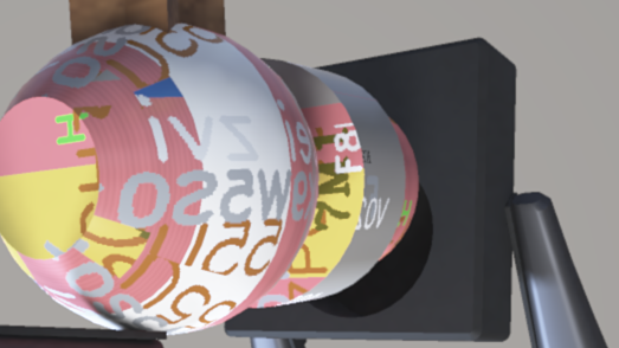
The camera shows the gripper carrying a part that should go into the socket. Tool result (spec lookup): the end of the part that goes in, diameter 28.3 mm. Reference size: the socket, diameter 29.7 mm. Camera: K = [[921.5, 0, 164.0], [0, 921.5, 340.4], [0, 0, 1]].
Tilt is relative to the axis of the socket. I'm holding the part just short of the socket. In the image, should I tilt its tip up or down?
Down

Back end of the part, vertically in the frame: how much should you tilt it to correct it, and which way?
7°, up

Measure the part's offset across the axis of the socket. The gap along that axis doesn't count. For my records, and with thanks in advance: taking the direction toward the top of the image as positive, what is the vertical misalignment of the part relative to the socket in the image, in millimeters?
+7.1 mm

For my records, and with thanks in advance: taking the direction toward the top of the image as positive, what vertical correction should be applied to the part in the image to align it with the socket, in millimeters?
-7.1 mm

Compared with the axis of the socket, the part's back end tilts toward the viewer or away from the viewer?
Toward

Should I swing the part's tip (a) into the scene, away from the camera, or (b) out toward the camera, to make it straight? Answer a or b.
b

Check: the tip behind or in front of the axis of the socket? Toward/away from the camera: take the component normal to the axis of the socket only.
In front
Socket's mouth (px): x=352, y=235
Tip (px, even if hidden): x=340, y=188
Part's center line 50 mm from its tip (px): x=159, y=182
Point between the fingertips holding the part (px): x=156, y=162
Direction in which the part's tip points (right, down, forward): [0.60, -0.12, 0.79]
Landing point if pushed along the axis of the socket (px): x=369, y=197
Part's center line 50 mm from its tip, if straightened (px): x=156, y=128
